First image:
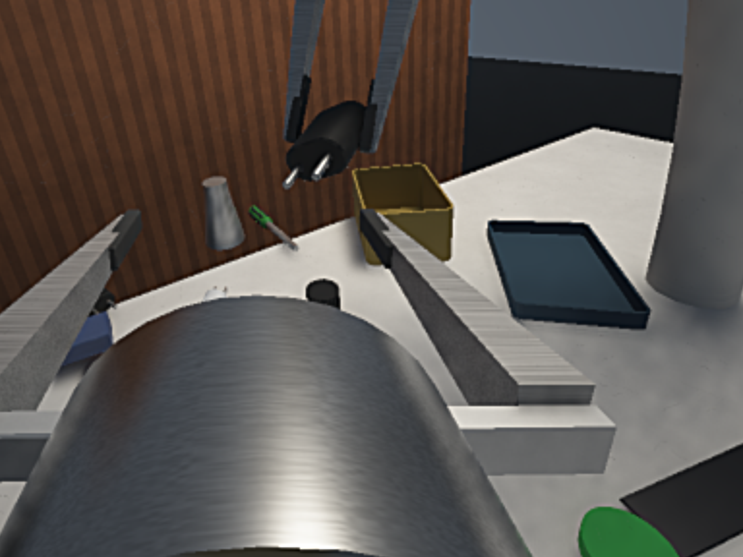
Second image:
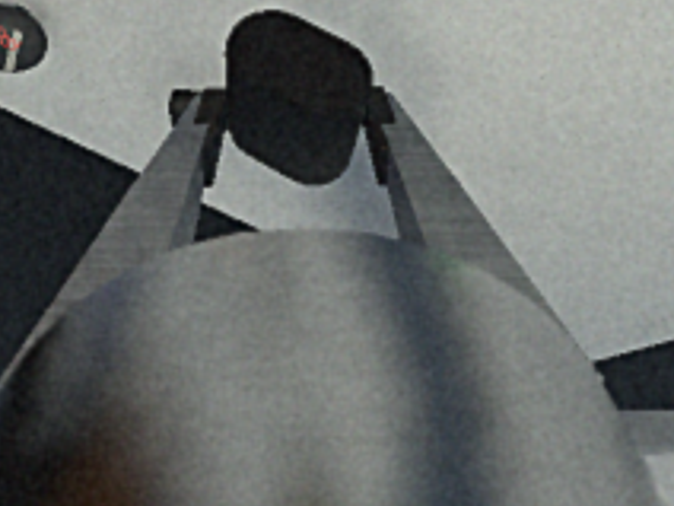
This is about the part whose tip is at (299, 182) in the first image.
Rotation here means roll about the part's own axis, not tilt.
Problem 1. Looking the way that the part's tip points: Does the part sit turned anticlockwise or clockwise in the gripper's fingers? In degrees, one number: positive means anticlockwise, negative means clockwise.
-30
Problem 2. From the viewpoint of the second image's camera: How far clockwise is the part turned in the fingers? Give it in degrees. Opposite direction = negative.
30
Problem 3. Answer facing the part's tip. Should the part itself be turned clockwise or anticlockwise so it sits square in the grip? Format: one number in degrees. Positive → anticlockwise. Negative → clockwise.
-30
